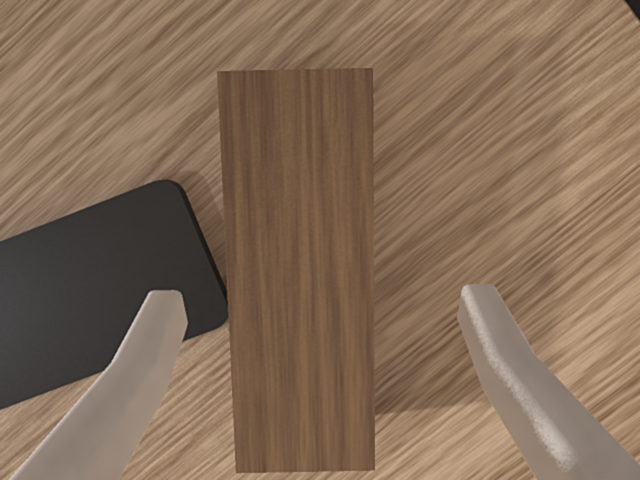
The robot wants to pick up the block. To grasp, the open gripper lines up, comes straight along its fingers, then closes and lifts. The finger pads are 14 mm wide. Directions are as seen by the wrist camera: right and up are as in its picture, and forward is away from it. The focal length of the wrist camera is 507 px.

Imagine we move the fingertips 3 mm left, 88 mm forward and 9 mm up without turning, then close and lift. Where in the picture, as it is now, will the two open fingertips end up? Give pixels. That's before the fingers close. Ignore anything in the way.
(229, 263) and (399, 260)

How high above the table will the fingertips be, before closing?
26 mm

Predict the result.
It's held firmly, and lifts cleanly.

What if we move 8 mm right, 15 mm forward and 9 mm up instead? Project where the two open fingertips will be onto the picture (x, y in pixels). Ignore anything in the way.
(223, 273) and (471, 268)
